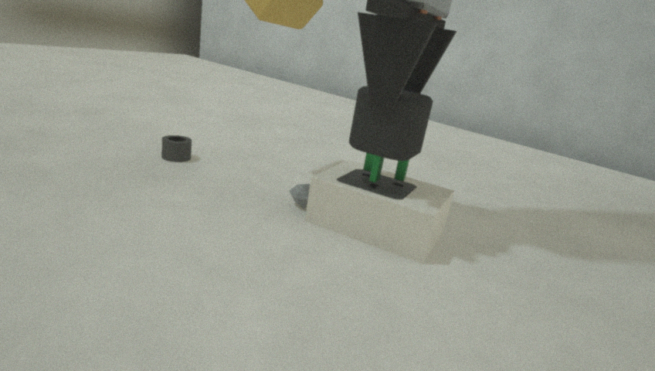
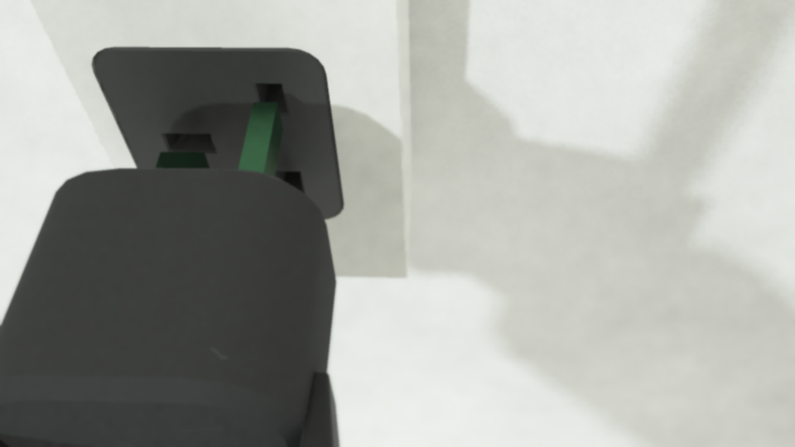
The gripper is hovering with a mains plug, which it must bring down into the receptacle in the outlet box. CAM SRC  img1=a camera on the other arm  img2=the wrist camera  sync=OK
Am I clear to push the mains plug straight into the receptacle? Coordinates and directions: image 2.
Yes. It's lined up and straight, so guide it straight in.
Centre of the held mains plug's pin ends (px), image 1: (378, 178)
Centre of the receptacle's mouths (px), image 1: (377, 183)
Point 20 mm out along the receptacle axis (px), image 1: (383, 153)
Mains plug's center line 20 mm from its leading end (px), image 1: (384, 148)
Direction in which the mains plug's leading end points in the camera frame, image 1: [-0.16, 0.93, 0.33]
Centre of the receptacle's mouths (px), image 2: (230, 144)
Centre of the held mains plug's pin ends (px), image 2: (226, 157)
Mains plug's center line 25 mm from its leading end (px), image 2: (199, 273)
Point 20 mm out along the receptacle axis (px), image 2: (208, 231)
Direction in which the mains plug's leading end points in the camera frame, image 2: [0.04, -0.79, 0.61]
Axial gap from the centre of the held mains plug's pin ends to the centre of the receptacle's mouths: 3.3 mm
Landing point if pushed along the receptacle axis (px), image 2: (230, 144)
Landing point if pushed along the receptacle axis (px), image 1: (377, 183)
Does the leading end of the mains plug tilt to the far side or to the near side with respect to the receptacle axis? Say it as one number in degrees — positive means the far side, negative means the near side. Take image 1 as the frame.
-0.4
